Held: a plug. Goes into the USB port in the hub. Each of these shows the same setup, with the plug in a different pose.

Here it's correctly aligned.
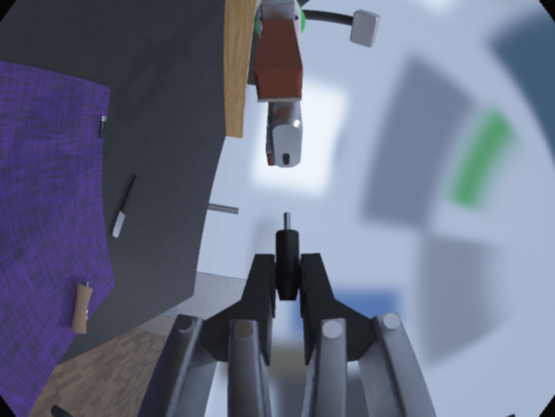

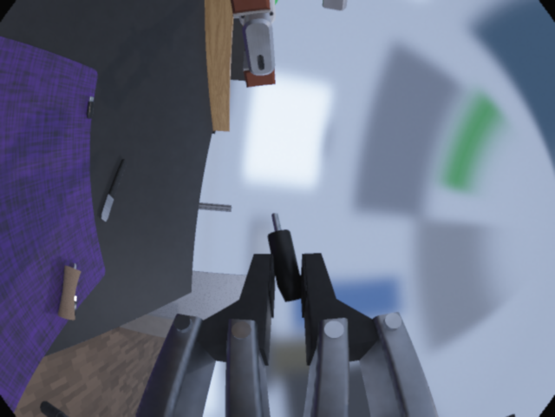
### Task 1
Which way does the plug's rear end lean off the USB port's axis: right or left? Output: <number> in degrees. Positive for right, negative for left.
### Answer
7
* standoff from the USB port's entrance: 67.4 mm

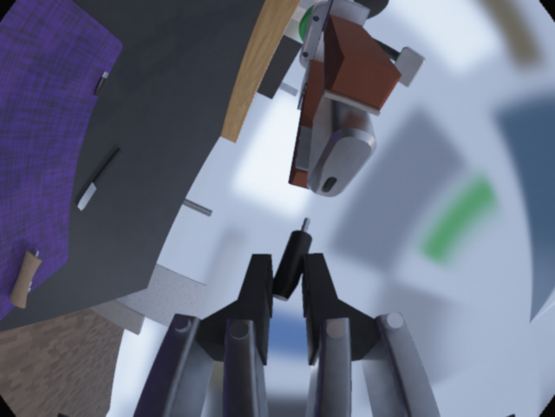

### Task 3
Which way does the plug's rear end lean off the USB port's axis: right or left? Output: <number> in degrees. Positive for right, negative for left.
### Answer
-9
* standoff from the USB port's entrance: 3.9 mm
